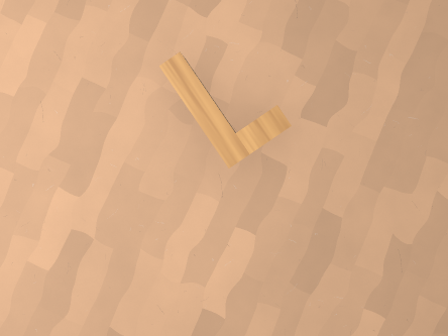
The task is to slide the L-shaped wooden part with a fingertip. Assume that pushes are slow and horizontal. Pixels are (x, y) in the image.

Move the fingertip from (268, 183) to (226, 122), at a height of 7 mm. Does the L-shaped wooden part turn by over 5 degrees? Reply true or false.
false
